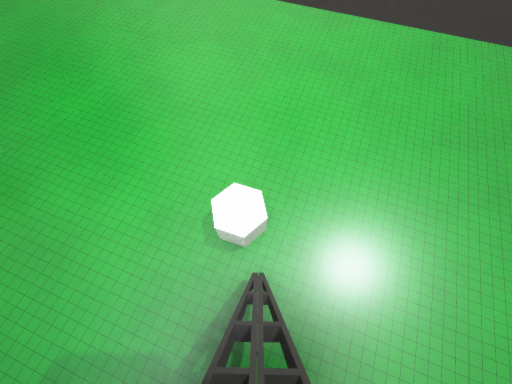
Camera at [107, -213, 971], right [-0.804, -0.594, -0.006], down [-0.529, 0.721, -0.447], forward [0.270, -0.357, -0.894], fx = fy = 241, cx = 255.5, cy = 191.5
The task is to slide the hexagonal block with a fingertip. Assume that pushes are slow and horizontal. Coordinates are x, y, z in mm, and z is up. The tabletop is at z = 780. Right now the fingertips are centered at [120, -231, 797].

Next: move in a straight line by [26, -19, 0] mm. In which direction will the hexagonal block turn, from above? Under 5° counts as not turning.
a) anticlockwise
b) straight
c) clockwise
b

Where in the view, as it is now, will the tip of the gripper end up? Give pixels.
[245, 232]
